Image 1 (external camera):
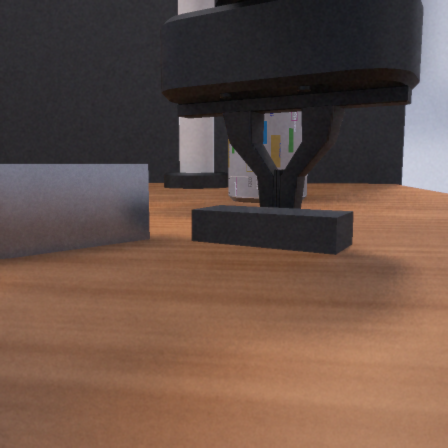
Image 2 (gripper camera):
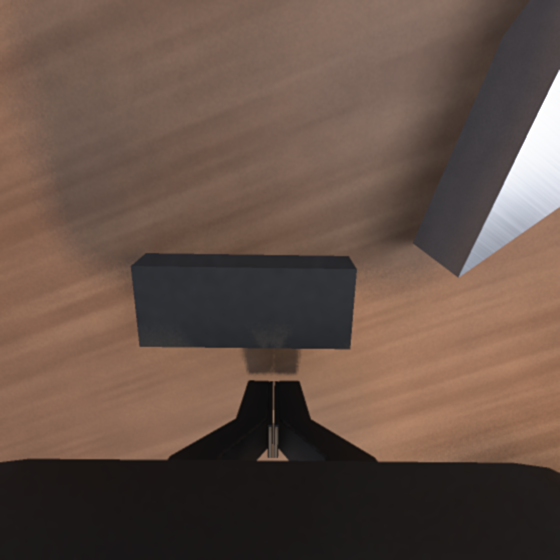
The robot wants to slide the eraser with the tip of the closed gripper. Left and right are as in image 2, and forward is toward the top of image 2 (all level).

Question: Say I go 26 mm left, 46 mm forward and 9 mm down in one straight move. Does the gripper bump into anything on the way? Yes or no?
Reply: Yes
